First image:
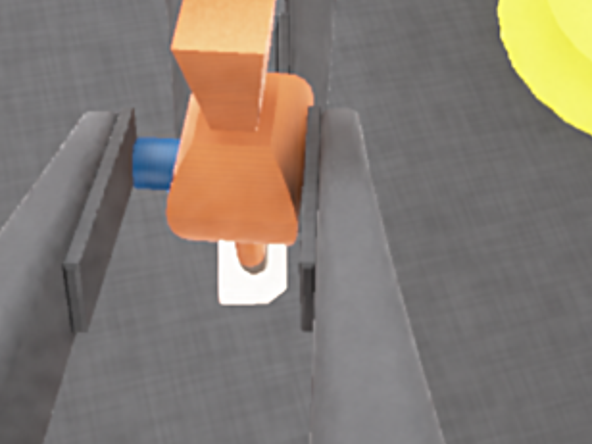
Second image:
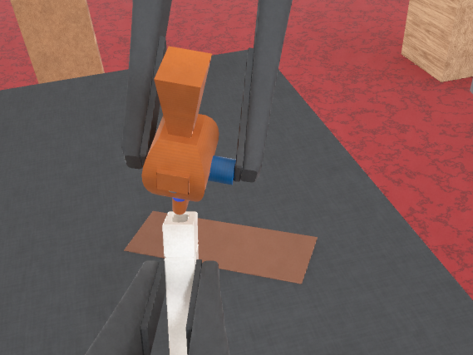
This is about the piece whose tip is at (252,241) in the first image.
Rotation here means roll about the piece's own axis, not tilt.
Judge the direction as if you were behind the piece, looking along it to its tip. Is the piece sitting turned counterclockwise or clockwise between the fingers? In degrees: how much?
5 degrees clockwise

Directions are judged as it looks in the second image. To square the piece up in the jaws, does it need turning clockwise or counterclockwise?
counterclockwise
